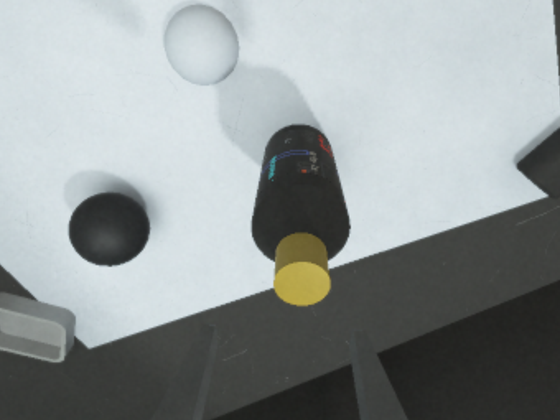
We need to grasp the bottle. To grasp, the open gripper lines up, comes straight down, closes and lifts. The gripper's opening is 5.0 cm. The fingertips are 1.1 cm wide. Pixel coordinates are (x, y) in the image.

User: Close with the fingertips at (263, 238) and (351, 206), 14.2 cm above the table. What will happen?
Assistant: A finger catches its edge, and pushes it aside.
